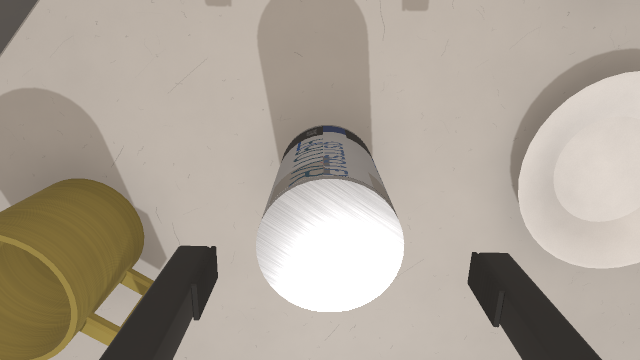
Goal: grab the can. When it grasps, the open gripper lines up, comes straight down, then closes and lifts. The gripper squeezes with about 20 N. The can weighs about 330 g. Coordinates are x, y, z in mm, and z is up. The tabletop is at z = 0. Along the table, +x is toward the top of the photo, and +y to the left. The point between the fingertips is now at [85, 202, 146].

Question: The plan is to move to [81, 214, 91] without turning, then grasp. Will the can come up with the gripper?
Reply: Yes.
